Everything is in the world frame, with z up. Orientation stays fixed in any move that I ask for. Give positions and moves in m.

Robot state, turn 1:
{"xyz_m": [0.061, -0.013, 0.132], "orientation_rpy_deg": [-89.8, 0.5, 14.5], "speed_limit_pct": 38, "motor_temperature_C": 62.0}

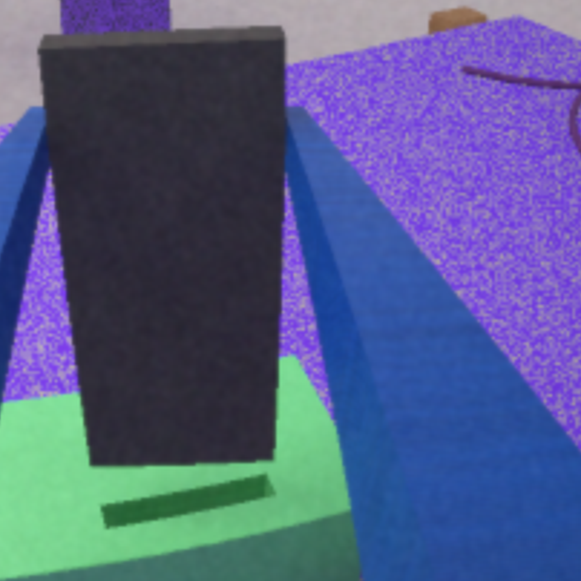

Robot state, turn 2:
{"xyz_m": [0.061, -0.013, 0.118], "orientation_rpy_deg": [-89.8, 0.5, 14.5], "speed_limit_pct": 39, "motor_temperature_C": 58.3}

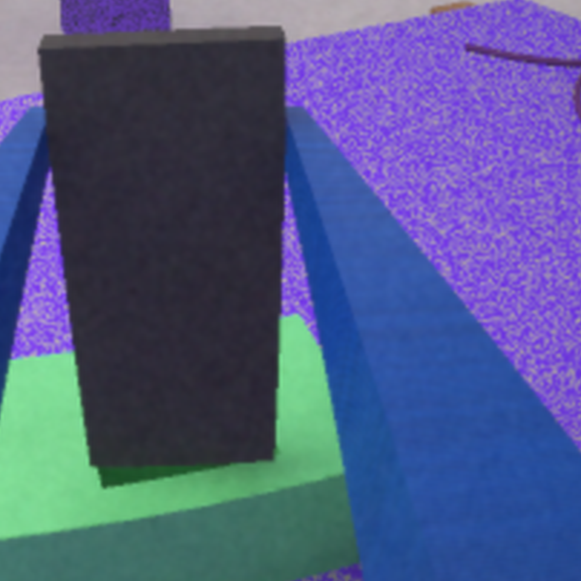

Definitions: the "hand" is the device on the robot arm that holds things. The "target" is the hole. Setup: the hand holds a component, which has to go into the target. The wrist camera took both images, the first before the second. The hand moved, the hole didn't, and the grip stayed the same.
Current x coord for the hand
0.061
